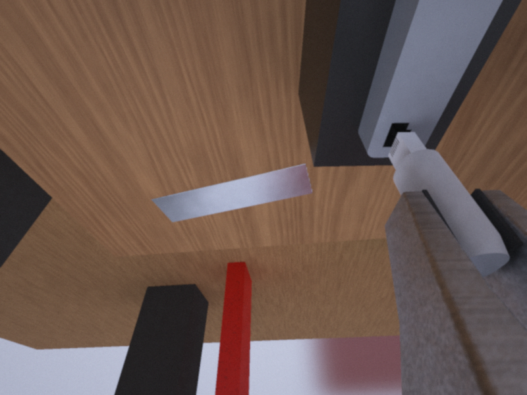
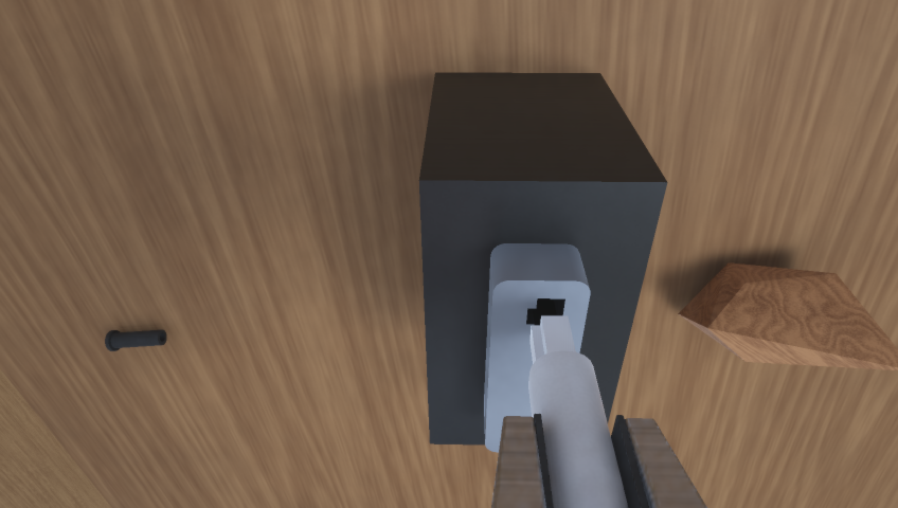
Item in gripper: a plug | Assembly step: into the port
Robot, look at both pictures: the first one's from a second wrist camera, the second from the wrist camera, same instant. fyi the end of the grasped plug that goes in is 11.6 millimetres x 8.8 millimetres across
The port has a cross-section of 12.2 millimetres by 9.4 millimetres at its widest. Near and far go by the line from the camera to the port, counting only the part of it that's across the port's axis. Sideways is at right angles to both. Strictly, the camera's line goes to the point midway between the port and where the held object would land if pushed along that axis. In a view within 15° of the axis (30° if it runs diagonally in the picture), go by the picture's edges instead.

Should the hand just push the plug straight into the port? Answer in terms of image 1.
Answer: Yes. It's lined up and straight, so push it straight in.
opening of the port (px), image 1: x=395, y=135
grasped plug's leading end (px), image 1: x=400, y=144
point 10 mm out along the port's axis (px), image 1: x=404, y=149
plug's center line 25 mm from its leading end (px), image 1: x=426, y=186
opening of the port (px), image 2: x=549, y=316
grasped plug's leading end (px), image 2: x=552, y=332
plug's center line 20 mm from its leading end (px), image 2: x=563, y=393
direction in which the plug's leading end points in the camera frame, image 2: [0.02, -0.58, 0.82]
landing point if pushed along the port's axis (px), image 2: x=549, y=316
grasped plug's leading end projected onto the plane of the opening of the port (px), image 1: x=395, y=135
